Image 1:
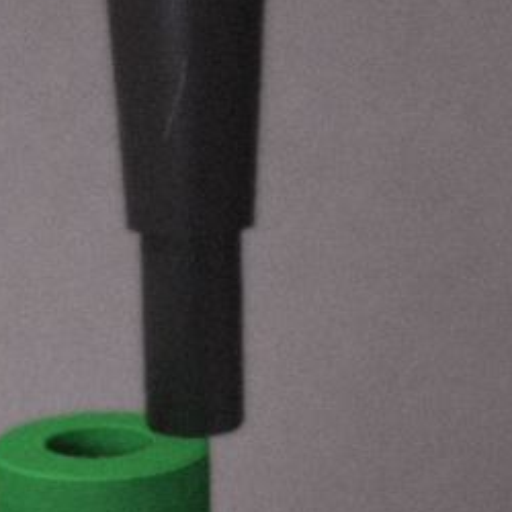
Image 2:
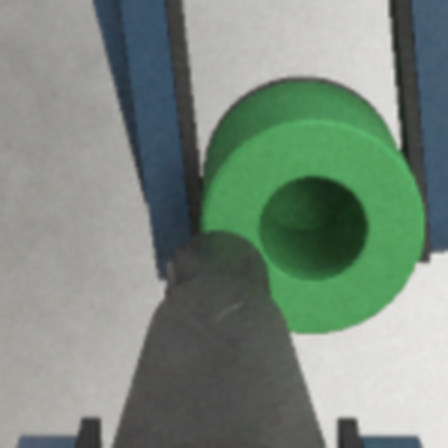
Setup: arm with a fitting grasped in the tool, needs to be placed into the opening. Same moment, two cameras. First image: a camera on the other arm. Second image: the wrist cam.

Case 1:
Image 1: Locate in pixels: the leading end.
x=194, y=423
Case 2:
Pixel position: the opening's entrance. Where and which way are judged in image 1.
x=99, y=440
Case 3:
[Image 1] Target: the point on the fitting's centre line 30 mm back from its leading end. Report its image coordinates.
x=187, y=100
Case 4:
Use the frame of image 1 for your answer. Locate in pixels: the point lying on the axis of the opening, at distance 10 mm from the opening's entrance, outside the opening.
x=95, y=333
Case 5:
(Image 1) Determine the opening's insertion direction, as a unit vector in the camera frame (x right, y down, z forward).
[0.04, 0.98, 0.21]
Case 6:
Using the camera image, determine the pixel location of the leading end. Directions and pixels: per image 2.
x=217, y=278
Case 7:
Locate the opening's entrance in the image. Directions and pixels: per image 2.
x=313, y=229
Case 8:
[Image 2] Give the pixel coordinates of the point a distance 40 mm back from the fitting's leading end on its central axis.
x=218, y=440
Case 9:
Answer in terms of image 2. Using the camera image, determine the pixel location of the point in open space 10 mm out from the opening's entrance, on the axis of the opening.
x=319, y=259
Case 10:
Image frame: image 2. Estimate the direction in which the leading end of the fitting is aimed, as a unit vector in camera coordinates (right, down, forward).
[0.03, -0.21, 0.98]
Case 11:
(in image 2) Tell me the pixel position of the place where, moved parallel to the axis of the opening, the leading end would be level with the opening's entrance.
x=217, y=278
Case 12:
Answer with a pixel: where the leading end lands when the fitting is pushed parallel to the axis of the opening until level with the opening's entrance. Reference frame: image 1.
x=194, y=425
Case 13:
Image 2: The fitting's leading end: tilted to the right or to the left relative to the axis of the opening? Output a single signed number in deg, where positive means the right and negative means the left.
0
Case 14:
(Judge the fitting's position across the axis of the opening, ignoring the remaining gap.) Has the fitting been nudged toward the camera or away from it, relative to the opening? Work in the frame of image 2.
Away from it
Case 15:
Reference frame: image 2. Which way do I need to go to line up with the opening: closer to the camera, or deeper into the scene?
Closer to the camera.
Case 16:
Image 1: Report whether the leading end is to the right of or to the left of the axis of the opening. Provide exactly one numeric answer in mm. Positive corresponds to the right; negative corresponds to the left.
+8.9
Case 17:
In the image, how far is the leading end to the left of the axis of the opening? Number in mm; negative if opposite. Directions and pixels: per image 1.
-8.9
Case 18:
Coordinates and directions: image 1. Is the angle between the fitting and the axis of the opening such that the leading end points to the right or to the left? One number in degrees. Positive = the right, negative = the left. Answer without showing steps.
0
